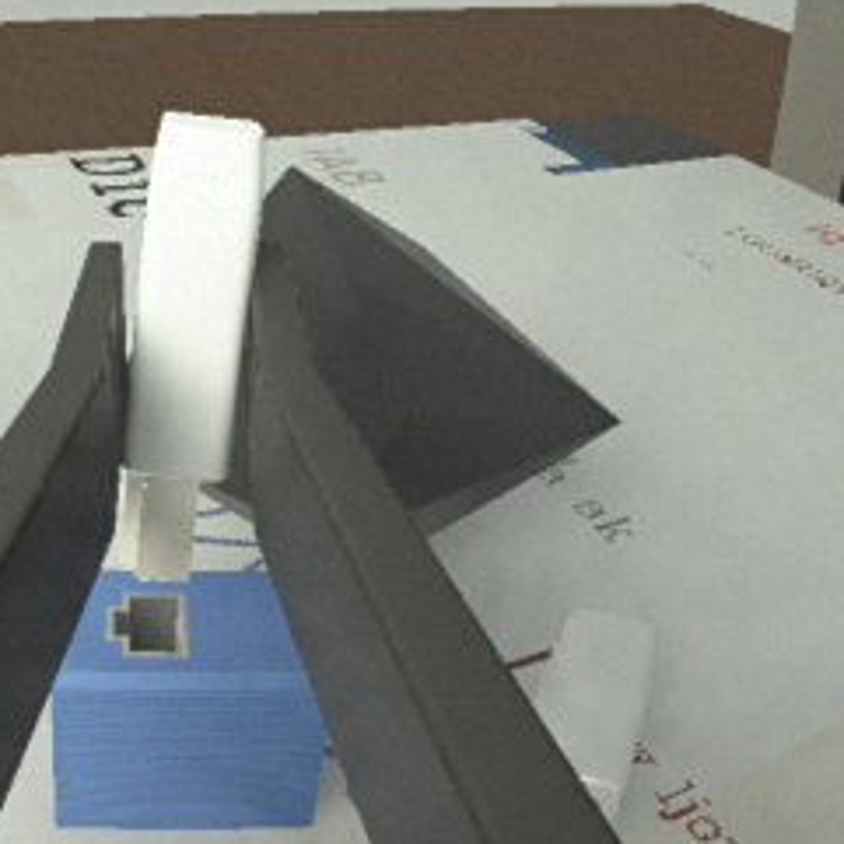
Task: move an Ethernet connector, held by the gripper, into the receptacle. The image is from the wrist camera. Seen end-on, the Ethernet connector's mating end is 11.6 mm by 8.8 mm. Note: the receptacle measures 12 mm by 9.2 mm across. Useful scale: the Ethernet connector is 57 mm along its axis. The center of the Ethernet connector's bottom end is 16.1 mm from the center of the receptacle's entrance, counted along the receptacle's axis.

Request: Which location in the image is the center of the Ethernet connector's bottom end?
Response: (161, 561)
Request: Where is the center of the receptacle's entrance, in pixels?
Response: (154, 624)
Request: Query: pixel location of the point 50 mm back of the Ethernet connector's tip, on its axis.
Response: (206, 177)
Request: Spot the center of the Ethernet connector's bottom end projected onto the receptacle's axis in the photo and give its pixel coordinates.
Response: (158, 532)
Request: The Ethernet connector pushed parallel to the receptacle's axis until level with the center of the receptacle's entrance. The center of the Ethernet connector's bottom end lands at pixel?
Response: (158, 654)
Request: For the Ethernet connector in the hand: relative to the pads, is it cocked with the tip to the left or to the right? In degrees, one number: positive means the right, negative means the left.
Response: -6
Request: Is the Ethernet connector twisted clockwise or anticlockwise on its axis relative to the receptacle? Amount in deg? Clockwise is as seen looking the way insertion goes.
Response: Clockwise, 3°
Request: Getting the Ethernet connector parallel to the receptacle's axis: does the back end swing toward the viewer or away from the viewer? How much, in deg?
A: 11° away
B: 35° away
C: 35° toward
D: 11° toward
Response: D
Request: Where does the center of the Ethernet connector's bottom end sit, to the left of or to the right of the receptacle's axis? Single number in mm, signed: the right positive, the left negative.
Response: 0.6
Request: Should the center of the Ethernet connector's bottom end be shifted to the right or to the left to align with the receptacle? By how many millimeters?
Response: Left, 0.6 mm
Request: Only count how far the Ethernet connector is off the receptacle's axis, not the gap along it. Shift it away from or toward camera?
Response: Away
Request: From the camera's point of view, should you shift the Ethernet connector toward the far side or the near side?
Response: The far side
